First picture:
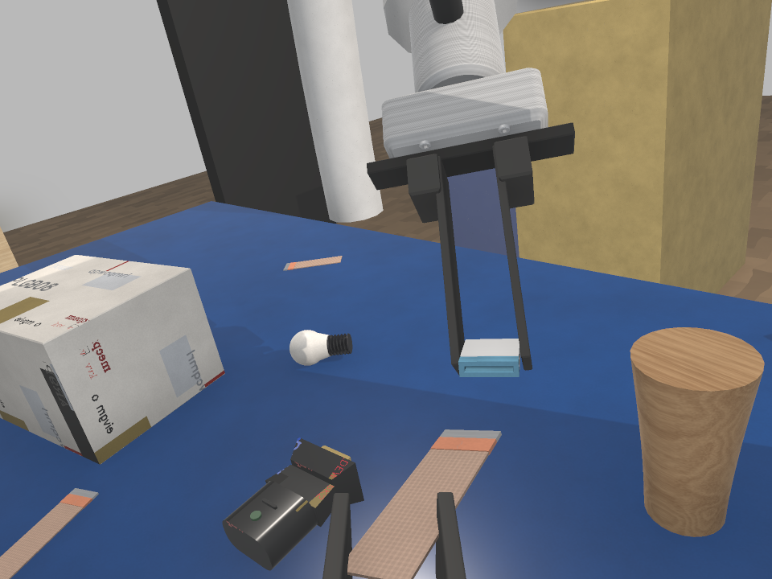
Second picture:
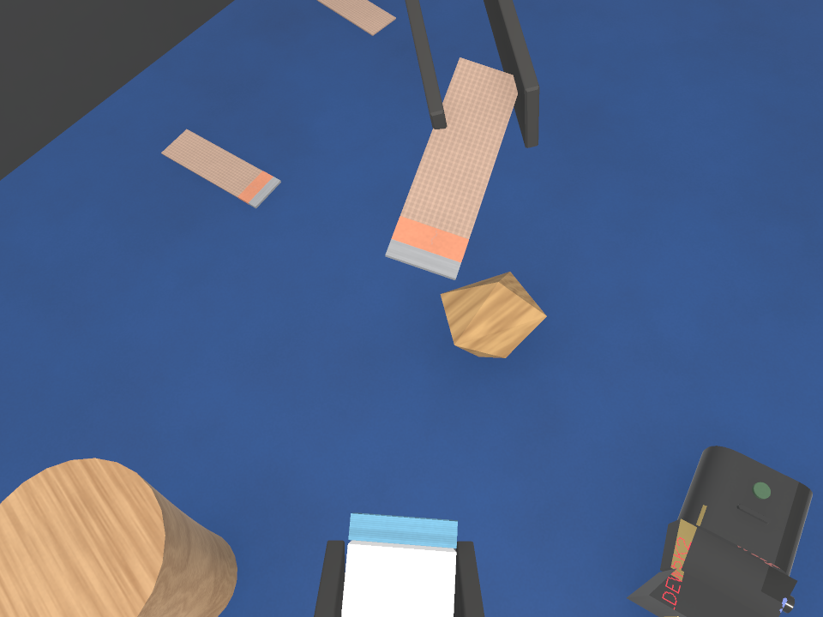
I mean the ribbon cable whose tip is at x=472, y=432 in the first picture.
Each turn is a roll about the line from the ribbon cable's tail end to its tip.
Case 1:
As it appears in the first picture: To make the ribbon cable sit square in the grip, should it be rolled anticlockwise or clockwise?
Clockwise
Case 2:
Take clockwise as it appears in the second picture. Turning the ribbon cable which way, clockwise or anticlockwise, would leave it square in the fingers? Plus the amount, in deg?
Anticlockwise, 15 degrees
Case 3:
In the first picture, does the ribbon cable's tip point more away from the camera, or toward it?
Away
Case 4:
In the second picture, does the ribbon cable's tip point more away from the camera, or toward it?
Toward
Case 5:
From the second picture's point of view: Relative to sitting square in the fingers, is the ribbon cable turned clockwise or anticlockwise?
Clockwise
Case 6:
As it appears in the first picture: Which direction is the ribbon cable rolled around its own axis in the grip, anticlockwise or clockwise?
Anticlockwise
